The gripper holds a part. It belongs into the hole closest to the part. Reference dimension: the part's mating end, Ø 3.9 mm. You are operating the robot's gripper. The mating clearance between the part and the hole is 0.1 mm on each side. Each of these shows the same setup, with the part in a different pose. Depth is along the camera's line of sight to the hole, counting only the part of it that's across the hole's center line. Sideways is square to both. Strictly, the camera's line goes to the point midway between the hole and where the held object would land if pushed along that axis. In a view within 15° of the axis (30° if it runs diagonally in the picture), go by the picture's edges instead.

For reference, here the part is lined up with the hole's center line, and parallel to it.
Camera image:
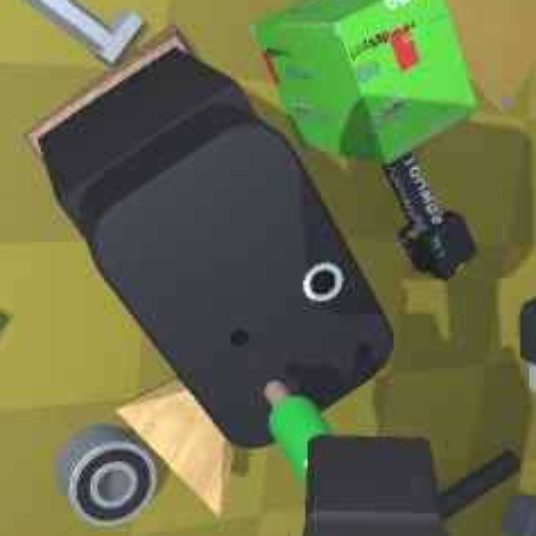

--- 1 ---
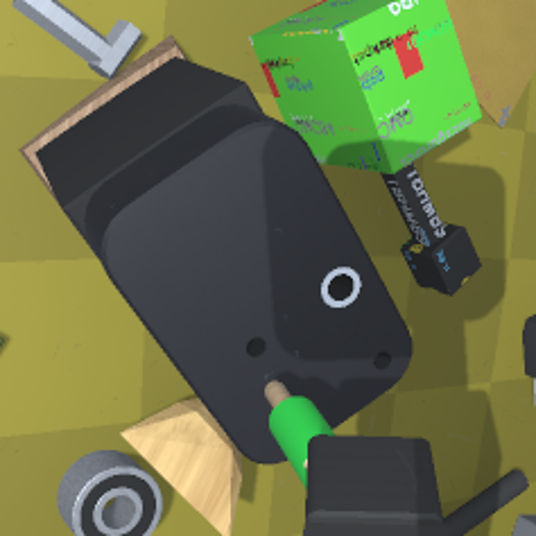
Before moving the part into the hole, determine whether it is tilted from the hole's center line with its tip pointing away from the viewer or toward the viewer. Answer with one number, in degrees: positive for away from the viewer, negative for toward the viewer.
-1
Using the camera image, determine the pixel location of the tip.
x=272, y=387
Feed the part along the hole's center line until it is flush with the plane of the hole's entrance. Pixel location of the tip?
x=250, y=359
